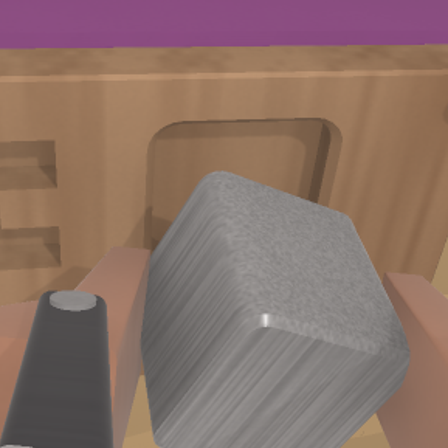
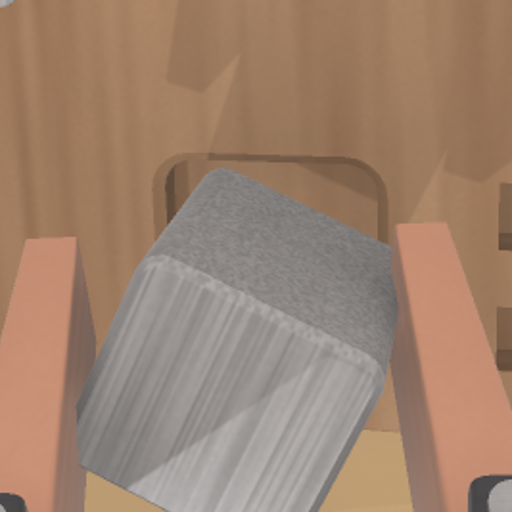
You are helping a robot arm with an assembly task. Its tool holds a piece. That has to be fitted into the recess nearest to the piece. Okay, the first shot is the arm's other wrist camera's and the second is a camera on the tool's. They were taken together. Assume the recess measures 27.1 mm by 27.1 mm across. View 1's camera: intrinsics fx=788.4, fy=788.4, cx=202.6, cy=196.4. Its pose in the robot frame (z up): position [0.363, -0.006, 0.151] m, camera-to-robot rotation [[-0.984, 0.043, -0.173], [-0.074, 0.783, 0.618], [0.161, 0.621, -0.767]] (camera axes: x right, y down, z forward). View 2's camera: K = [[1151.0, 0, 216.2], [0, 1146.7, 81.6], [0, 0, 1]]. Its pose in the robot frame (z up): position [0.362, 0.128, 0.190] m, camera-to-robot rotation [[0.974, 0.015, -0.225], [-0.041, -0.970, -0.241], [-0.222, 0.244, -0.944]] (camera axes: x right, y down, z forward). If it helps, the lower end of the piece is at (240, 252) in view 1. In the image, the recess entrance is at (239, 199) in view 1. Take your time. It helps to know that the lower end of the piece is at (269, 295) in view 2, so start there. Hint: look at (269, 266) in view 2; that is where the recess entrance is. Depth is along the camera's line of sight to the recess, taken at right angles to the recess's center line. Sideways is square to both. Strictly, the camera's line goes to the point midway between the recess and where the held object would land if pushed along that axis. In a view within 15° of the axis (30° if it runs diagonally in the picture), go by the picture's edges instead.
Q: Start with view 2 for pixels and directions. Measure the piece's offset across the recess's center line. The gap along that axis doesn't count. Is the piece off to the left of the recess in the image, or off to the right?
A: It's off to the right.
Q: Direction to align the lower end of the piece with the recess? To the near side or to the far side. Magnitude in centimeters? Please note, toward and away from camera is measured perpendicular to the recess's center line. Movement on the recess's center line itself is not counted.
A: 0.18 cm to the far side
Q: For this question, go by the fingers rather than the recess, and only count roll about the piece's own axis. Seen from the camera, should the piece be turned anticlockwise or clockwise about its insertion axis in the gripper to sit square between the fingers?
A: Anticlockwise
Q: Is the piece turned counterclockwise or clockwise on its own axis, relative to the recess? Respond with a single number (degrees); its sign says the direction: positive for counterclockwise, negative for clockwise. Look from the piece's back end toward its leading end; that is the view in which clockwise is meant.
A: -25.2
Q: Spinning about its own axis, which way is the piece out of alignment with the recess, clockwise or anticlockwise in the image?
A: It's out clockwise.
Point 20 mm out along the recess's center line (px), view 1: (268, 290)
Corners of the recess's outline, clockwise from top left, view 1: (157, 129), (337, 124), (309, 258), (150, 267)
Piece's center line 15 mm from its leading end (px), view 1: (263, 329)
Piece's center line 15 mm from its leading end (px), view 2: (242, 355)
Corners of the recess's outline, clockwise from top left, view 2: (160, 162), (376, 168), (377, 371), (171, 356)
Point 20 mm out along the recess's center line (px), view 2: (236, 338)
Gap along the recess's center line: 1.09 cm
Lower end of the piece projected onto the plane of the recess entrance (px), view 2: (284, 259)
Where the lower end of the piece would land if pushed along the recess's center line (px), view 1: (226, 205)
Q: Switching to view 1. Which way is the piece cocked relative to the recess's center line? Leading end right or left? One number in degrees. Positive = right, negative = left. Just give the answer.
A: -0.4
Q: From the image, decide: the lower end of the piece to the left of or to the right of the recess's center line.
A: Left
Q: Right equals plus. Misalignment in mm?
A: -2.3 mm
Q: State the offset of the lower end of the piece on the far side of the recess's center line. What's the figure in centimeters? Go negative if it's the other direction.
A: +0.04
